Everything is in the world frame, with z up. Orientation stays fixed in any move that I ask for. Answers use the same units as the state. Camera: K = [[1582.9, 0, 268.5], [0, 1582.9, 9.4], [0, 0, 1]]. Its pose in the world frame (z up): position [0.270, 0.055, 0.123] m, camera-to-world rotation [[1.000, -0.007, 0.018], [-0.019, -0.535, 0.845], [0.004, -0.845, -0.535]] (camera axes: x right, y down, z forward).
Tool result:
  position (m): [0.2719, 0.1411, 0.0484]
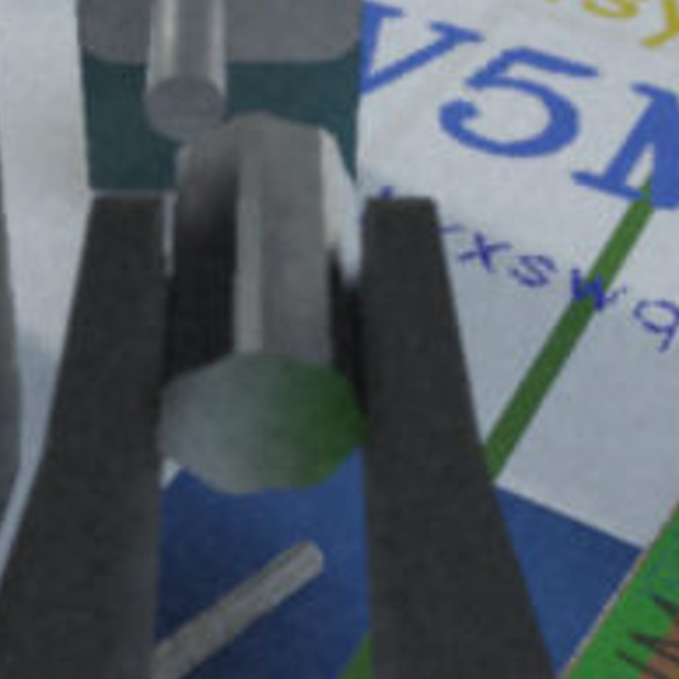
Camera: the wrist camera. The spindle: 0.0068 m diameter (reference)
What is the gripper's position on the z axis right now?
0.0484 m
